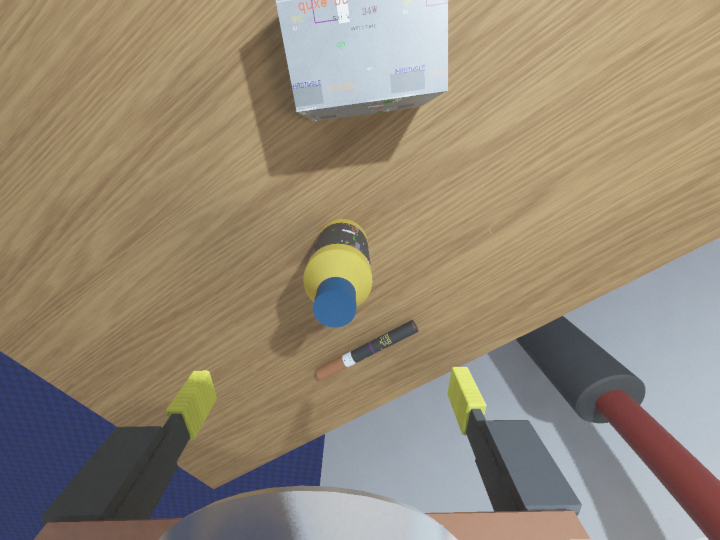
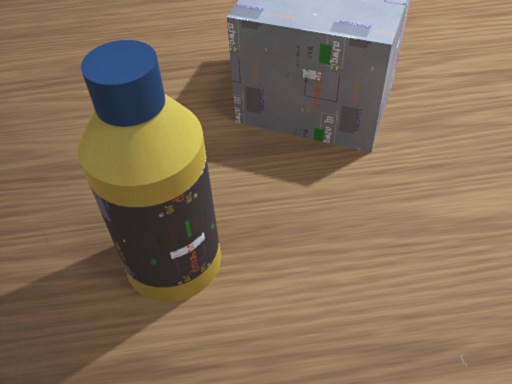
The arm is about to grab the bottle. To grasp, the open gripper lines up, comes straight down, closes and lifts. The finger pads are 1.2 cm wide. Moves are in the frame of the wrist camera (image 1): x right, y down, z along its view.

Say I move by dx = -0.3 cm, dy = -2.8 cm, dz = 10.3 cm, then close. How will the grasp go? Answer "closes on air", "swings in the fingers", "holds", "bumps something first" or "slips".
holds
